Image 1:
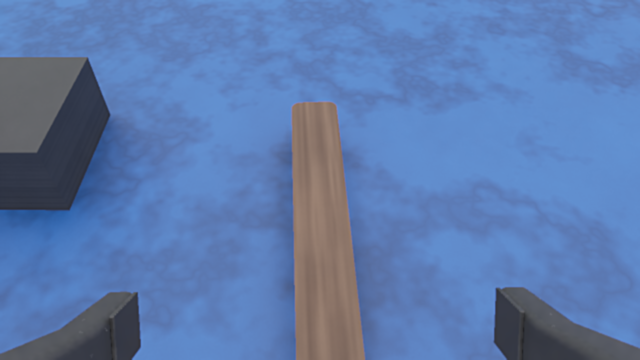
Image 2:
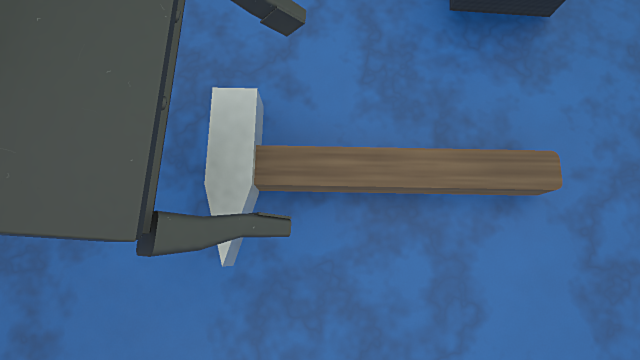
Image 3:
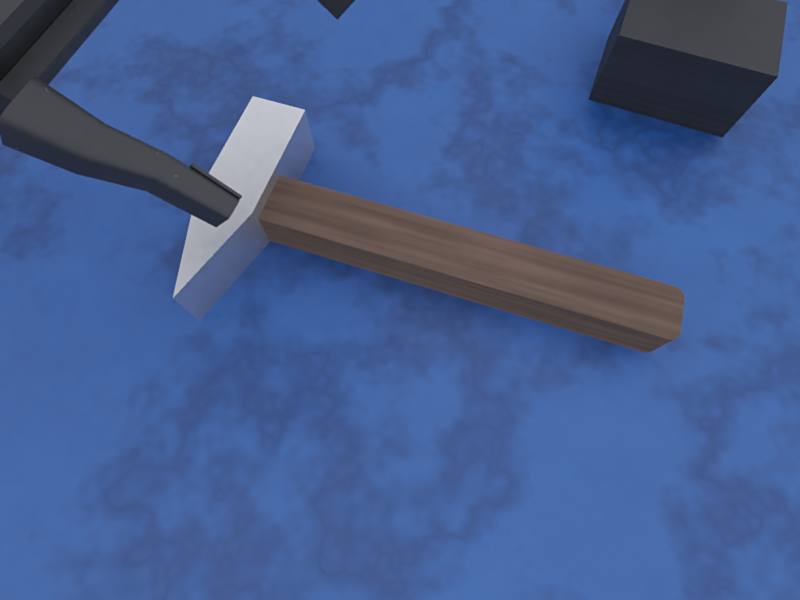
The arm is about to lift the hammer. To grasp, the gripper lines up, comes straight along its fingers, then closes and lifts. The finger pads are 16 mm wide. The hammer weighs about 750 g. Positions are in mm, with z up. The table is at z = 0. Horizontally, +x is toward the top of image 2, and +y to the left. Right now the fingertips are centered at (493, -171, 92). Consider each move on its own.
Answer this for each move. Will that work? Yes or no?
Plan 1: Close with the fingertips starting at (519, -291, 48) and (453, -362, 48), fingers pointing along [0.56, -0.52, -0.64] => No
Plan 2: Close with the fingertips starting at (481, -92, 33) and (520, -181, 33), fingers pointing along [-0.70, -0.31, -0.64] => No
